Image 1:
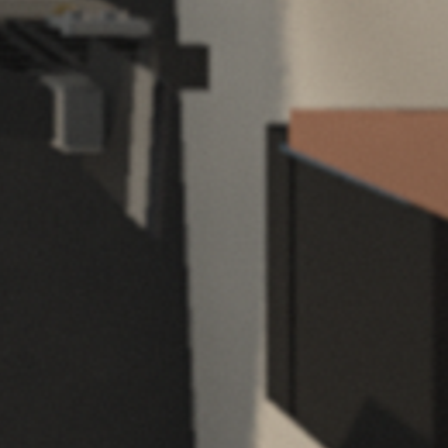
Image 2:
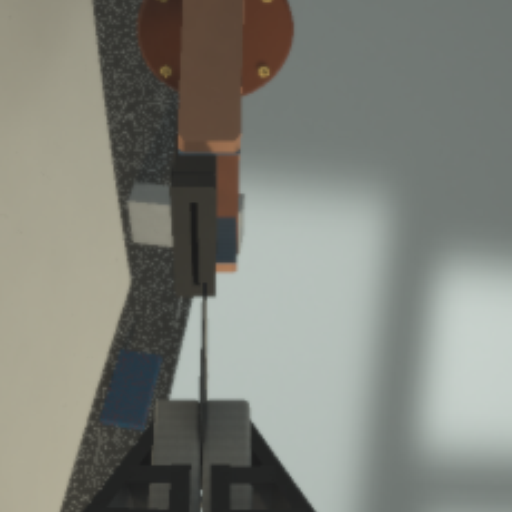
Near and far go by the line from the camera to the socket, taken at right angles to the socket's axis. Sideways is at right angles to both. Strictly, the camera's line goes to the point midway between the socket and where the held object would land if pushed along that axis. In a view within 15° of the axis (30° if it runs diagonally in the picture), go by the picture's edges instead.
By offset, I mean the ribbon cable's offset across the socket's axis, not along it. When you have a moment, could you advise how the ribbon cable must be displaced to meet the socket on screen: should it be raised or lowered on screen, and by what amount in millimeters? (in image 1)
Lowered, 1.9 mm

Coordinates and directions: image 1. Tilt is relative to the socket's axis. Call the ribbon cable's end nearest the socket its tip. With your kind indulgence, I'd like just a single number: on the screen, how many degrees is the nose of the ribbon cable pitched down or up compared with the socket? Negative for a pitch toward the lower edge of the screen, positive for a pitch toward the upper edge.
-5°

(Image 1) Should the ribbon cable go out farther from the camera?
Yes

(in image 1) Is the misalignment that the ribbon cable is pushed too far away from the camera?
No
